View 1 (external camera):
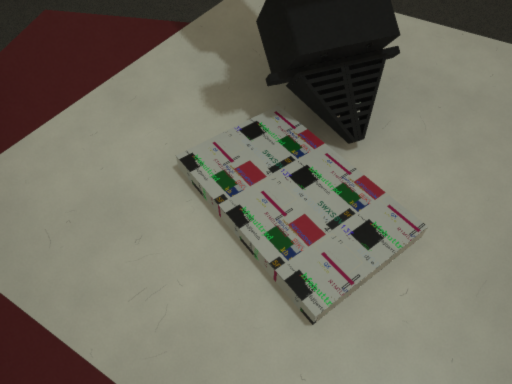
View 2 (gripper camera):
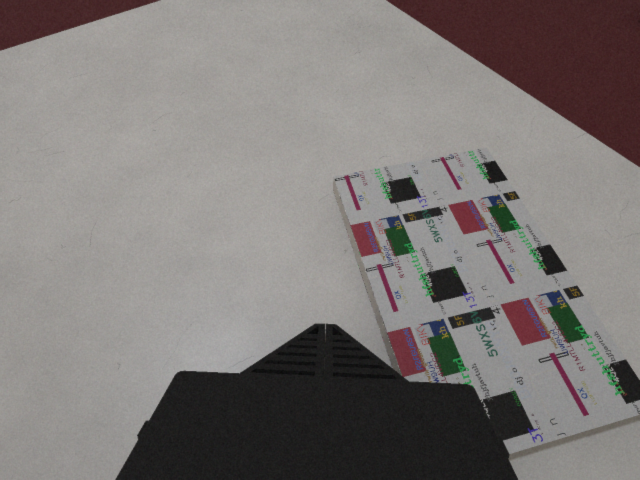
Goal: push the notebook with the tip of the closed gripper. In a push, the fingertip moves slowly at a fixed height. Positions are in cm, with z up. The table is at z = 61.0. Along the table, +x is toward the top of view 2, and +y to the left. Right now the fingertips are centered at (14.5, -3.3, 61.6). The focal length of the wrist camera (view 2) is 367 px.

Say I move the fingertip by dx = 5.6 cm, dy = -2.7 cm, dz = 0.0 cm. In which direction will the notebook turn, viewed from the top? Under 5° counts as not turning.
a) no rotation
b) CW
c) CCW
b
